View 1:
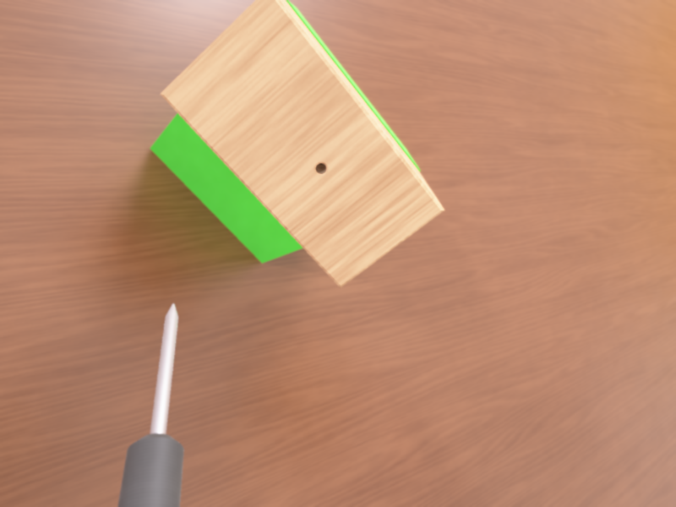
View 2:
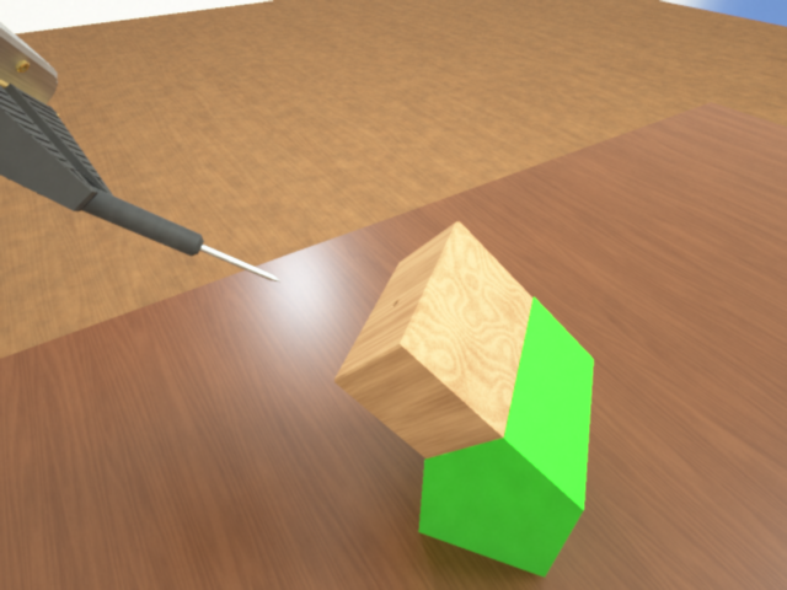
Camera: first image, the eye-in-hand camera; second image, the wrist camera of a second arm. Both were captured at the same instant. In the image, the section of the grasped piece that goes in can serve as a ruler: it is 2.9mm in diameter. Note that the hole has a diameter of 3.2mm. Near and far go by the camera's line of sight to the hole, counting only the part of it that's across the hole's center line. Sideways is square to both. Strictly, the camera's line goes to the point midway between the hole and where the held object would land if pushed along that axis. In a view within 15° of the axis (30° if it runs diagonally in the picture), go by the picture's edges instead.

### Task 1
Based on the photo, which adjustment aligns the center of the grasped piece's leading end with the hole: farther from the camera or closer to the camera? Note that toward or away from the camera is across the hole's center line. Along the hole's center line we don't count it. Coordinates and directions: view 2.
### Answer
closer

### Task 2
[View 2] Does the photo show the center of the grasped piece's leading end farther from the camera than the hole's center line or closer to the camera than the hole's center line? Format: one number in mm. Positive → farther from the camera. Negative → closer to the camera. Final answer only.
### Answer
33.9

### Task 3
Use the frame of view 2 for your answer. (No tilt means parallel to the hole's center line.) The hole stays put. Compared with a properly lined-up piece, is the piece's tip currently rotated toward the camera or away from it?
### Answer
The tip is rotated 10° away from the camera.

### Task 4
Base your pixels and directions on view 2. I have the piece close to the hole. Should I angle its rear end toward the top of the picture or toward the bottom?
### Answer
Top

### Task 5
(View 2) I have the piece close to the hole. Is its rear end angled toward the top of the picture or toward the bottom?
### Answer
Bottom

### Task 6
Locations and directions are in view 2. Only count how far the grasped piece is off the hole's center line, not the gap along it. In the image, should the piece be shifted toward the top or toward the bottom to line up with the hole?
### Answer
Toward the top
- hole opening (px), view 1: (321, 169)
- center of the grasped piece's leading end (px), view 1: (173, 304)
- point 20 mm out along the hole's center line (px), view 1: (319, 187)
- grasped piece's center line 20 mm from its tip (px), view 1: (165, 372)
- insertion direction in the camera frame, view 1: [-0.01, -0.39, 0.92]
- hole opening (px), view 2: (395, 303)
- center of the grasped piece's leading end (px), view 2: (280, 281)
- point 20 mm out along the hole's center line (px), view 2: (359, 269)
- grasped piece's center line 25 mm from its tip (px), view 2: (226, 258)
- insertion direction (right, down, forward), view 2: [0.70, 0.66, 0.26]
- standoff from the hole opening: 36.8 mm
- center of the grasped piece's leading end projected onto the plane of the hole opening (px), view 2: (340, 334)
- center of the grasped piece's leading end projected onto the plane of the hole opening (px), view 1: (209, 247)
